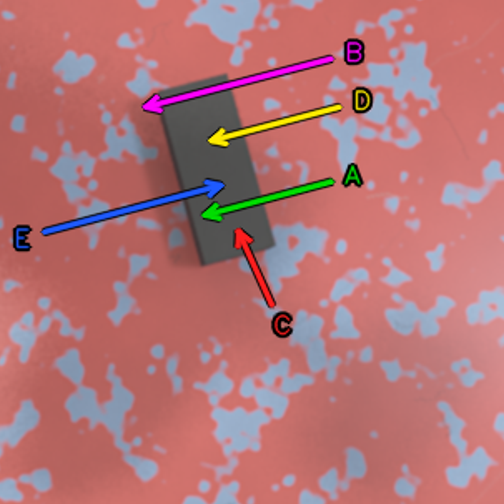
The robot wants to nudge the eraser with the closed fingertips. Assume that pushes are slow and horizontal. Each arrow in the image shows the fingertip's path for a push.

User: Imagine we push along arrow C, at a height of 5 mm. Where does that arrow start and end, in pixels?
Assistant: From (271, 304) to (238, 231)

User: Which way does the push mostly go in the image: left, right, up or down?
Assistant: up

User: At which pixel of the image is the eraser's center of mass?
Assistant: (213, 172)

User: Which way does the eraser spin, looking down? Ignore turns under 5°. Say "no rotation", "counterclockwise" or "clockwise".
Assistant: no rotation
